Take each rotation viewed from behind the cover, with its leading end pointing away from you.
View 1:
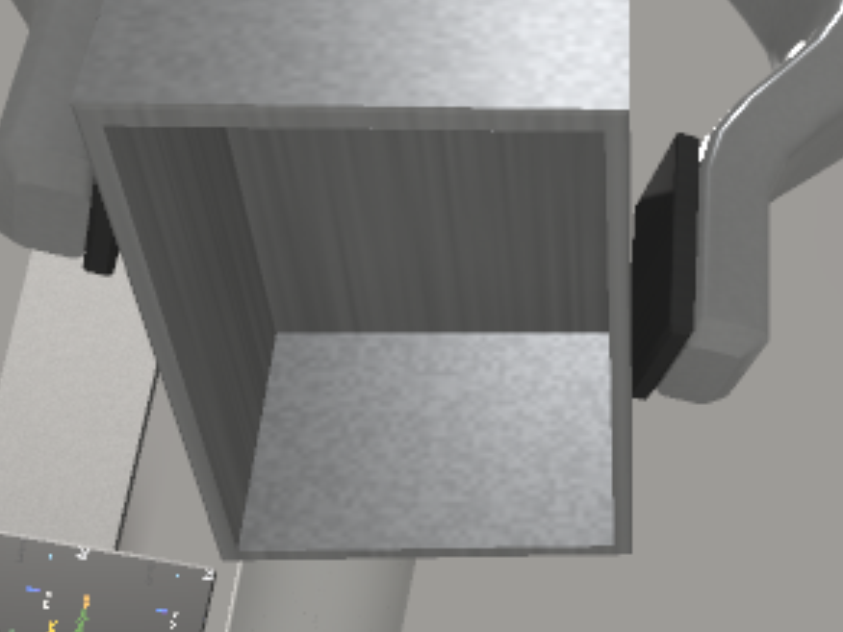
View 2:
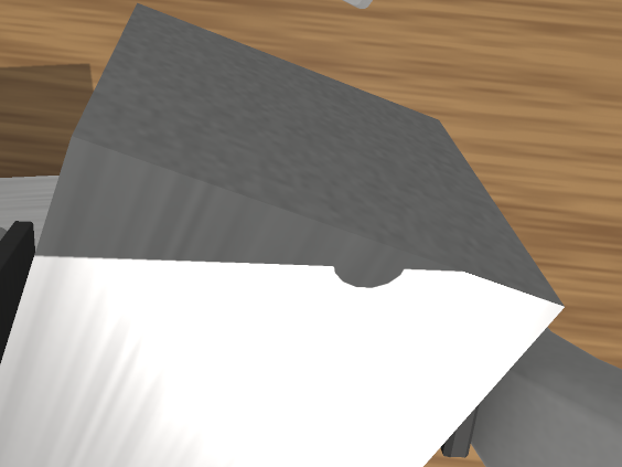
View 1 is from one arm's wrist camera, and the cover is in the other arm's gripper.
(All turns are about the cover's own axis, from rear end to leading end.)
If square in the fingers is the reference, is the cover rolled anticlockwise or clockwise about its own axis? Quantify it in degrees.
19.7° clockwise
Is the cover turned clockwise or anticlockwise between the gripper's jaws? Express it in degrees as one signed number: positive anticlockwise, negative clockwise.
-19.7
